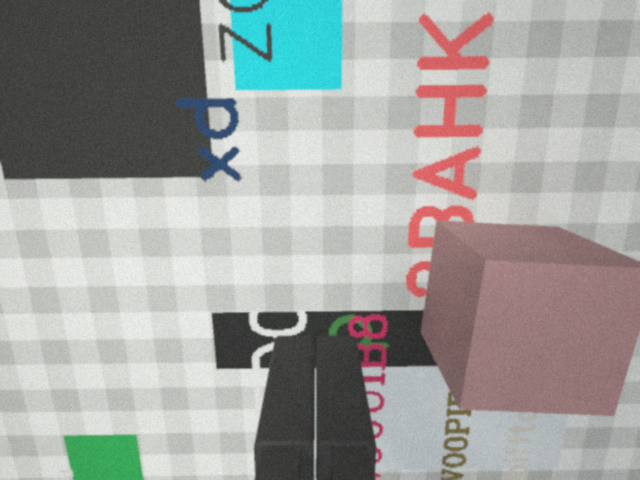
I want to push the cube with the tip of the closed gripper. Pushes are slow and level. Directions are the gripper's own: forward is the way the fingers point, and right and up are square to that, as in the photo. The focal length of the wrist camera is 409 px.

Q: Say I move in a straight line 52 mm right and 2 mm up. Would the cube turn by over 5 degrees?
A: Yes.

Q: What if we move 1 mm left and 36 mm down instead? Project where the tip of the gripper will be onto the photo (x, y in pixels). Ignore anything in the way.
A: (310, 466)

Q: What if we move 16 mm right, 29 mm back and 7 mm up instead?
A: (407, 400)
